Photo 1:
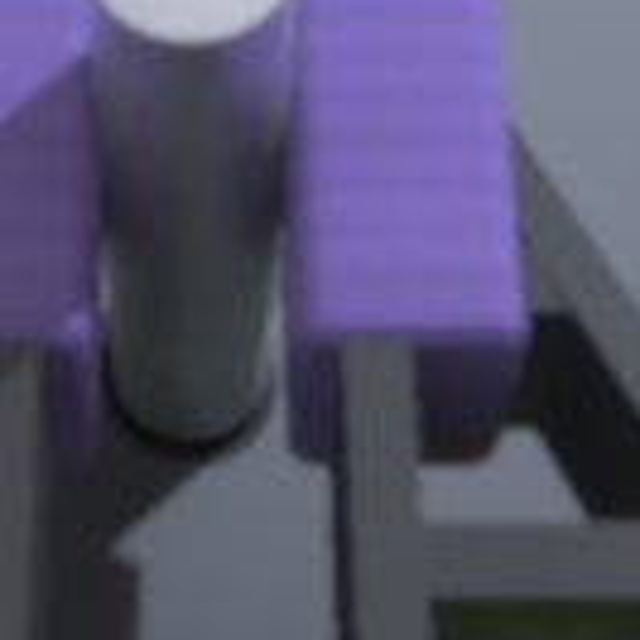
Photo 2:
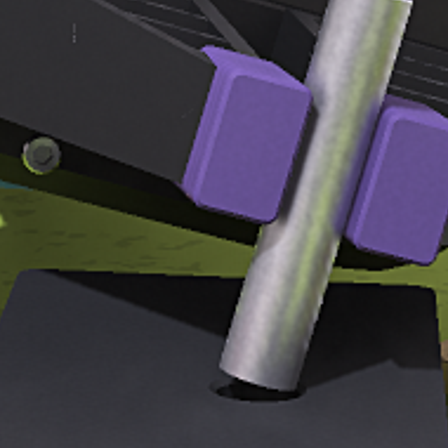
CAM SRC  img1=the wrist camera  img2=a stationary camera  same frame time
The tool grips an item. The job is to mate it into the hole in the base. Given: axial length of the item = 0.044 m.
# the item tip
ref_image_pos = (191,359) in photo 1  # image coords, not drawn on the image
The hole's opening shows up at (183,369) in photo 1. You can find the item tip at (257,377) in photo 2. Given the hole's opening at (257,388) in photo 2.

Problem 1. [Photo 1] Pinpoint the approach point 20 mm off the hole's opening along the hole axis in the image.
(290,211)
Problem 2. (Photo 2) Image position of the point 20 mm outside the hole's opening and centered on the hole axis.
(264,208)
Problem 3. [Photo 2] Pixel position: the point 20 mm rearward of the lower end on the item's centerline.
(310,201)
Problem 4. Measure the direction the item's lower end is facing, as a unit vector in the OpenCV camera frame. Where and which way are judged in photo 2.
[-0.28, 0.96, 0.06]
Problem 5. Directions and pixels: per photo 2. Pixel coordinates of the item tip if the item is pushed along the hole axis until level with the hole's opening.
(256,388)
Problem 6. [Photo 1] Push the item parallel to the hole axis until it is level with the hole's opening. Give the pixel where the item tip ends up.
(185,368)
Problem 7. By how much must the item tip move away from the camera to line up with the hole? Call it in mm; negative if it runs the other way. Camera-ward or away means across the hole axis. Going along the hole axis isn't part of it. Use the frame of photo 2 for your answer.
+0.1
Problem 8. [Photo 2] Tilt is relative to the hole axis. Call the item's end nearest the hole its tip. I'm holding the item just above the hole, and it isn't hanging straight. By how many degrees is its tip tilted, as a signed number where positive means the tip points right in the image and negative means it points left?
-15°
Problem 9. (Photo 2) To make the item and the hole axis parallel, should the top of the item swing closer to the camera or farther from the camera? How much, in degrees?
5° closer
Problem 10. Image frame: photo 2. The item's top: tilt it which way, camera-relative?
Toward the camera.
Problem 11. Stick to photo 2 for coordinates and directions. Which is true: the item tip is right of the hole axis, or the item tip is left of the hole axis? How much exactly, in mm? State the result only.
0.1 mm left
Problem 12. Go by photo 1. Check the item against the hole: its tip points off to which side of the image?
Right
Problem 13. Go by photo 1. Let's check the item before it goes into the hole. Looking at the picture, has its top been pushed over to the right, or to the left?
Left
